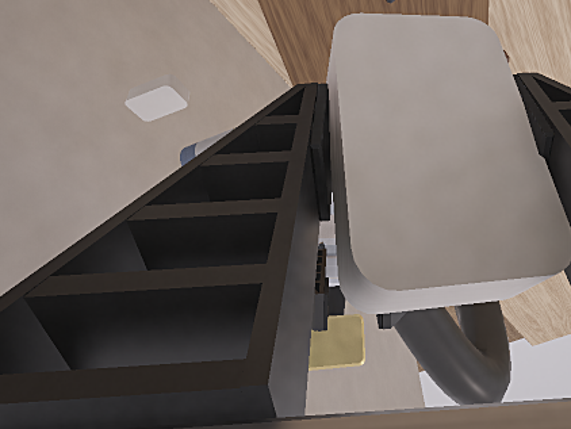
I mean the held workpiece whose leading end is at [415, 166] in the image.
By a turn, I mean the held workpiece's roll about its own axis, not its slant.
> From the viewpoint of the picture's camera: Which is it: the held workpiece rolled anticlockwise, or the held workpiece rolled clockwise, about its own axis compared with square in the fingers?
anticlockwise

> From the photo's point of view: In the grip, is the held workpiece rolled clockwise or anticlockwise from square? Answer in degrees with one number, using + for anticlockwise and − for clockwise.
+4.1
